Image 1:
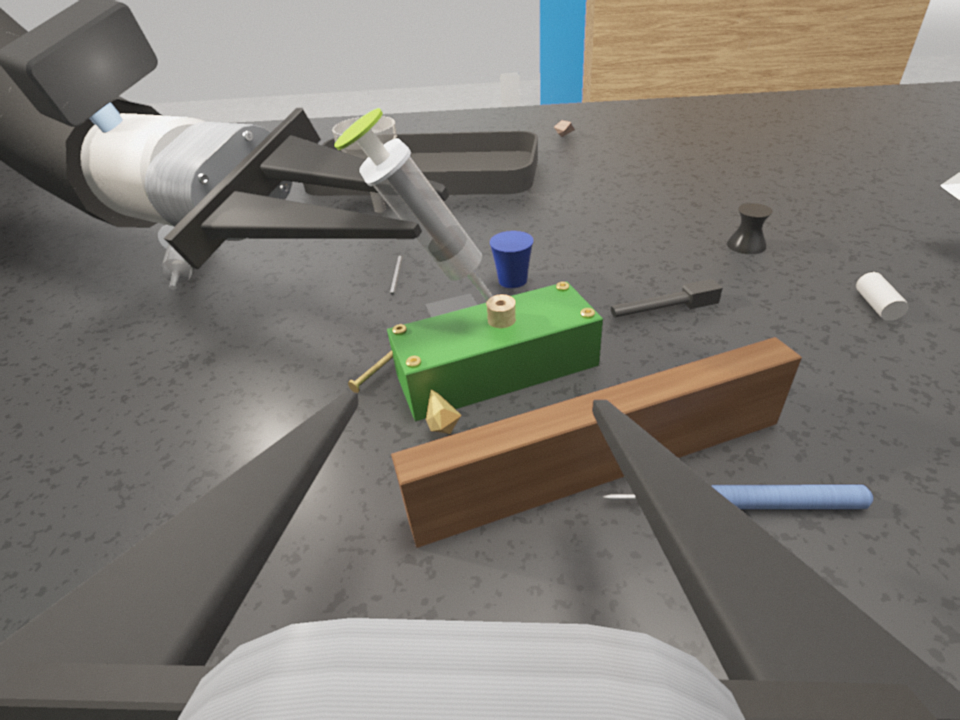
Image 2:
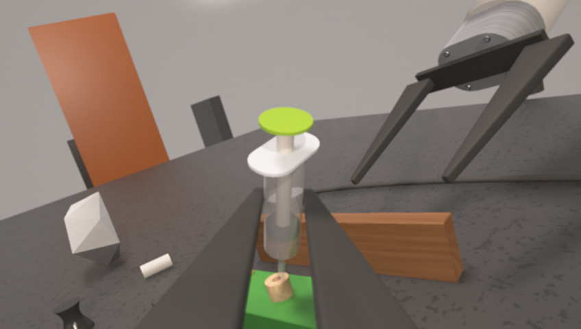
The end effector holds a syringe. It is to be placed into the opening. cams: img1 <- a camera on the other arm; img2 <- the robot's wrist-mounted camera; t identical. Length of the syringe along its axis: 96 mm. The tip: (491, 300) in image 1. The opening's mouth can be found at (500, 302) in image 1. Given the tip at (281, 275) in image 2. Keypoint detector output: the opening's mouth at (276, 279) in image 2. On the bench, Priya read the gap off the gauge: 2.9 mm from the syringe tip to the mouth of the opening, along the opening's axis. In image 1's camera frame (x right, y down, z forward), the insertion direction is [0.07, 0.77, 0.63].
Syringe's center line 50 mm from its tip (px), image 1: (429, 220)
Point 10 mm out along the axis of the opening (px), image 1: (499, 285)
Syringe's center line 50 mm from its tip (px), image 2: (283, 205)
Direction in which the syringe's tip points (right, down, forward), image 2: [-0.03, 0.83, 0.56]
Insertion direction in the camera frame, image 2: [0.29, 0.94, 0.20]
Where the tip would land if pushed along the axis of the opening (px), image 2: (282, 279)
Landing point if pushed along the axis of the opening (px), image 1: (491, 305)

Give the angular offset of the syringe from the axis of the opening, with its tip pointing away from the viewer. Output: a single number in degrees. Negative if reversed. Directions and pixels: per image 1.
+3

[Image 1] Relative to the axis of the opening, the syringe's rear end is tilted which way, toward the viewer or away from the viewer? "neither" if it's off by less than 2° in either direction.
Toward

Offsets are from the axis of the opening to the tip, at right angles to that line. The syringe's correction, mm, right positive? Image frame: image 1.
4.4 mm

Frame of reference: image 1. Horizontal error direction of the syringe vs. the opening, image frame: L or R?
L

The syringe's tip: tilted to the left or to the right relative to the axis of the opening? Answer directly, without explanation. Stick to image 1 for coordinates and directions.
Right
